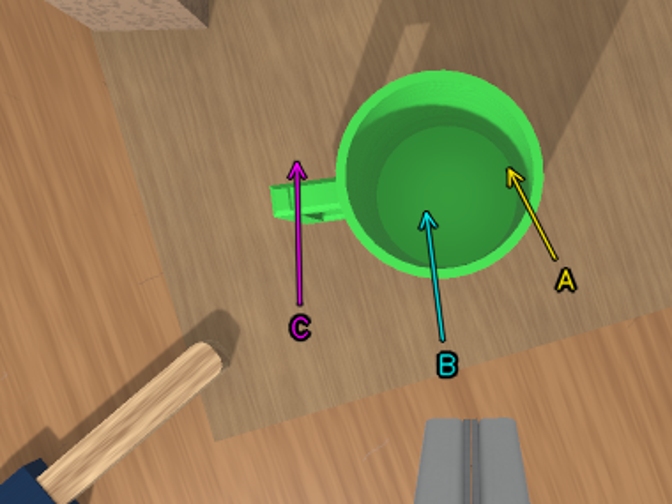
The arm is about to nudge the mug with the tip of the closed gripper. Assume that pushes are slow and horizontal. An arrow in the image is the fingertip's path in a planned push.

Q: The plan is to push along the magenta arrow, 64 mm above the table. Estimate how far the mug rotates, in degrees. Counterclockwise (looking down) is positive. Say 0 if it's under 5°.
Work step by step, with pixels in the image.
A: The push goes from (299, 304) to (296, 163).
In the image, it goes mostly up.
The center of mass is at (429, 190). Projected to the push's height, it's at (425, 183).
The push's line passes left of the center of mass.
Pushing up, left of the center of mass, turns it clockwise.
Answer: -27
